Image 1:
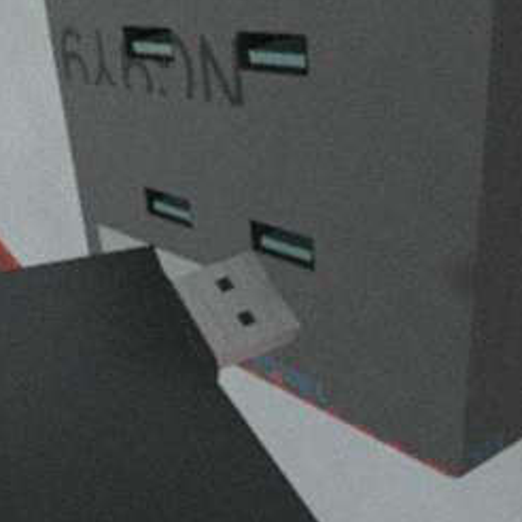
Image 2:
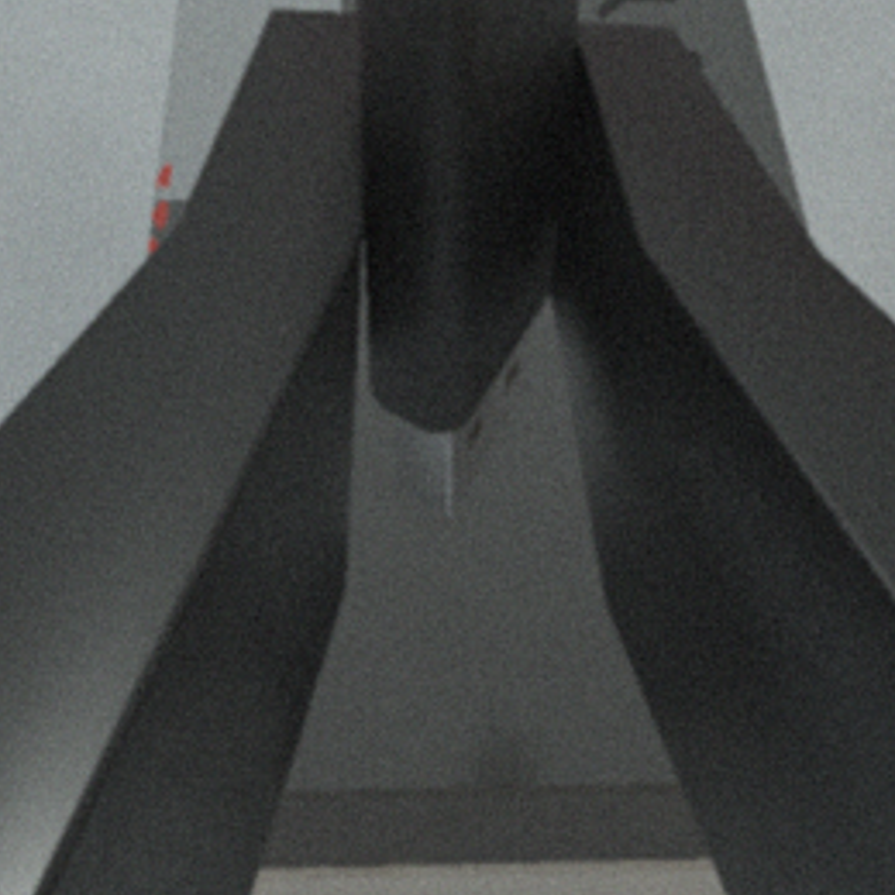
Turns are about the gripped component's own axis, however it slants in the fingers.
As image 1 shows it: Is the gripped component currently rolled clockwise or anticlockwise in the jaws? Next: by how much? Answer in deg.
clockwise, 31°
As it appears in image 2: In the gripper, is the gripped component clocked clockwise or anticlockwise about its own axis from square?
clockwise
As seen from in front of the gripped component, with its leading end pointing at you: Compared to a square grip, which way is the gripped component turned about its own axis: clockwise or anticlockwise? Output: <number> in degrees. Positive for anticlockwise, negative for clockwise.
31
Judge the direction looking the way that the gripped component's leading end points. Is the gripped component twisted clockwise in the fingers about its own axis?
yes
